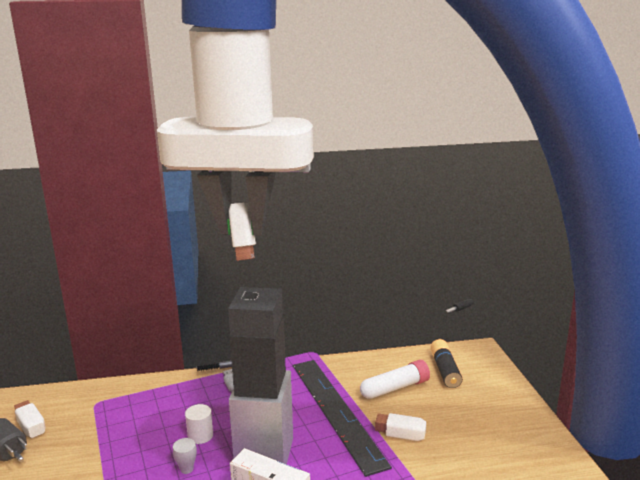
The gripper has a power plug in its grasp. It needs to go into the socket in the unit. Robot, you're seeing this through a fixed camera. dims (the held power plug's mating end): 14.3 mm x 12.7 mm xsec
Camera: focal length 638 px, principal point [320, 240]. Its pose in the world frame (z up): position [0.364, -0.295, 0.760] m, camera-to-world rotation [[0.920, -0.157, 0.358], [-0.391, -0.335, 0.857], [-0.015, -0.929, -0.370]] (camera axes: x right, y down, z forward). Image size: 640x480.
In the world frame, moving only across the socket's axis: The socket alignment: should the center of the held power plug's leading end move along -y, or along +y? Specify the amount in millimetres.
-y, 13.3 mm

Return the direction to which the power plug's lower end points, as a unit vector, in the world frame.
[-0.04, -0.37, -0.93]

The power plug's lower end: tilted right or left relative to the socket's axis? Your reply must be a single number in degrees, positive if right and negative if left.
3

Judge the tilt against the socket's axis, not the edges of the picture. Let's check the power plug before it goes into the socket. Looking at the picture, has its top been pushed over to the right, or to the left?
Left

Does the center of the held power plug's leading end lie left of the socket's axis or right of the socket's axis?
left

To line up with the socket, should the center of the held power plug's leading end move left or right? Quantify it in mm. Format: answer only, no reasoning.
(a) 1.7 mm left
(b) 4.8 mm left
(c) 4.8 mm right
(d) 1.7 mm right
d

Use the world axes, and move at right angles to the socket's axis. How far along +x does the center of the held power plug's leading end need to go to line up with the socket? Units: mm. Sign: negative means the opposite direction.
-1.9

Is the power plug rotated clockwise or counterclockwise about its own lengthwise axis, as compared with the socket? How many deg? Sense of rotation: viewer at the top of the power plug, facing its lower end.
Can't tell exactly from this view: probably between 6° clockwise and 23° counterclockwise. I'd look again from closer, or from another side.

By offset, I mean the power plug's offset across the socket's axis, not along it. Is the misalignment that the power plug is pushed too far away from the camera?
Yes

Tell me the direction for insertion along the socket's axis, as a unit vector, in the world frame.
[0.00, 0.00, -1.00]

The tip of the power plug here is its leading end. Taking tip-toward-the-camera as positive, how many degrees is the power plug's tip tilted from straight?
22 degrees

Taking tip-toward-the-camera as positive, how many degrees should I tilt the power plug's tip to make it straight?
-22 degrees
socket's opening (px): [250, 295]
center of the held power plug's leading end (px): [246, 259]
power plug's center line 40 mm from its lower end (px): [240, 213]
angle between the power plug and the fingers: 22°
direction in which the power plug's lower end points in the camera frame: [0.12, 0.99, 0.01]
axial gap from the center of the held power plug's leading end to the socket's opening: 29.4 mm
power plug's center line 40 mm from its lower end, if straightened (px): [243, 216]
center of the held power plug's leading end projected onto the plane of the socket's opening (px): [247, 289]
